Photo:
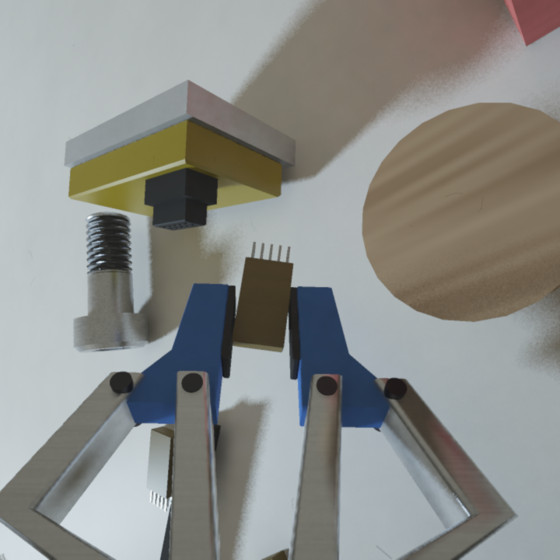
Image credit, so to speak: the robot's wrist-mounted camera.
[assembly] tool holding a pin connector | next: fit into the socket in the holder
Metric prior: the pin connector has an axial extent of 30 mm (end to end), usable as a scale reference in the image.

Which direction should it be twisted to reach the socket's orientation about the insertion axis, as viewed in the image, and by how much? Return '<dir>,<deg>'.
counterclockwise,41.0
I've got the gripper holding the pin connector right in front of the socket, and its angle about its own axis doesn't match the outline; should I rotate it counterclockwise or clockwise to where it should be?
Rotate it 41.0° counterclockwise.
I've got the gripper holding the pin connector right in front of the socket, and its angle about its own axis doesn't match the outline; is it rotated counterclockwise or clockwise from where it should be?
It's rotated 41.0° clockwise from where it should be.
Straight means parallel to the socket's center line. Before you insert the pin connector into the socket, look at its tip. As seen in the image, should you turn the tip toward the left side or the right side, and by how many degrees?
The left side, 7.5 degrees
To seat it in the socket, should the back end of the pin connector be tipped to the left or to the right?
right
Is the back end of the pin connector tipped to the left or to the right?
left
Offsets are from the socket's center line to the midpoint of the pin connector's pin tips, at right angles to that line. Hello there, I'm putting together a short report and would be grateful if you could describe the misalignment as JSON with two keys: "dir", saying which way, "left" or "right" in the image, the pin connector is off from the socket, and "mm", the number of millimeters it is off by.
{"dir": "right", "mm": 28}
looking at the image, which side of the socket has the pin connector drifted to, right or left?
right
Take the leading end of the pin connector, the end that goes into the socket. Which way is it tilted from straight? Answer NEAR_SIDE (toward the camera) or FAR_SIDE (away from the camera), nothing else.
FAR_SIDE
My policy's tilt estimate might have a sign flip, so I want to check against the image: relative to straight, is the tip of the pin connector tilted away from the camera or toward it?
The tip is tilted away from the camera.
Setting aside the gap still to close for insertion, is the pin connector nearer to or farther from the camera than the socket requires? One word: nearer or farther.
nearer
